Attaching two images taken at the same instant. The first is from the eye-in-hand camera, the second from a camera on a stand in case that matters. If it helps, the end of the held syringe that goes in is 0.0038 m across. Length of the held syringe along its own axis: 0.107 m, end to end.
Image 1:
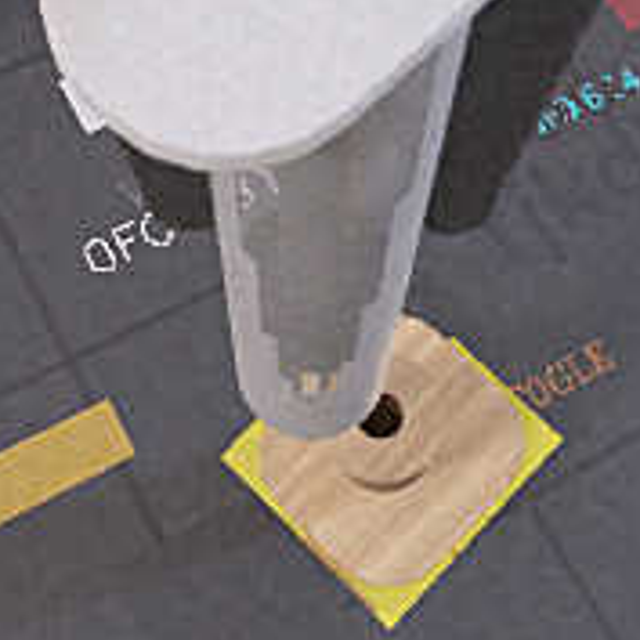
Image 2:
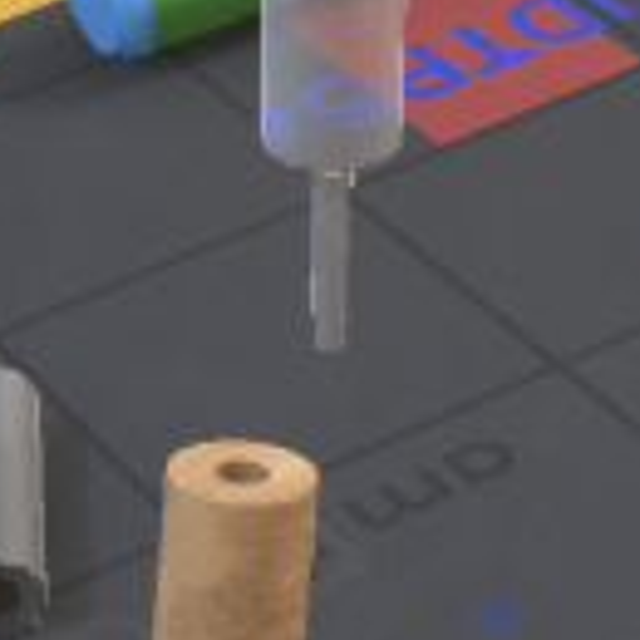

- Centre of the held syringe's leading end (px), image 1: (308, 426)
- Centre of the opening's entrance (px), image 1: (380, 415)
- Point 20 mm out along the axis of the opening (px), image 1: (377, 399)
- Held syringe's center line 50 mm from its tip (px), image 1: (316, 258)
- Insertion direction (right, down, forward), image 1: [0.09, 0.28, 0.96]
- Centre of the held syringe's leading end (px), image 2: (329, 343)
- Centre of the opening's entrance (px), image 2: (242, 472)
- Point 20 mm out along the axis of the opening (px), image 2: (258, 283)
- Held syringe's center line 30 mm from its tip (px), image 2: (332, 72)
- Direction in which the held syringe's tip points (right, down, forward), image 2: [-0.04, 0.89, 0.45]
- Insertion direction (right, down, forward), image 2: [-0.11, 0.95, 0.29]
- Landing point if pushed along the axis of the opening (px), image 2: (318, 468)
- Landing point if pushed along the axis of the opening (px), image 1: (315, 435)
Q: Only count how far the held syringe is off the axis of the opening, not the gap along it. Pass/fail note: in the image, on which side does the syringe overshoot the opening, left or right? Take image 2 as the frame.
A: Right
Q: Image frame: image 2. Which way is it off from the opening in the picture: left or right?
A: Right
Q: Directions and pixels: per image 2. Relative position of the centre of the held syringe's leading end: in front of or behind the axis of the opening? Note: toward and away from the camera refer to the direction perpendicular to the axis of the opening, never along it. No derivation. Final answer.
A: Behind
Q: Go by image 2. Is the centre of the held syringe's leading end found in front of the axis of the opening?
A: No
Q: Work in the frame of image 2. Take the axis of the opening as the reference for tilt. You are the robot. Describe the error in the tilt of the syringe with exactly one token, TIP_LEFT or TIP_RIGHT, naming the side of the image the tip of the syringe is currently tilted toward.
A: TIP_RIGHT
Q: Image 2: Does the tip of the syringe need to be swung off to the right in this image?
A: No.
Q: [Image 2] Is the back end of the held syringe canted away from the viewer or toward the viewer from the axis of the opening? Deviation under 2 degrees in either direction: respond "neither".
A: Toward
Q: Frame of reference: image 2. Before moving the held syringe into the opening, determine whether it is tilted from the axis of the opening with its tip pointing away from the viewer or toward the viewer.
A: Away
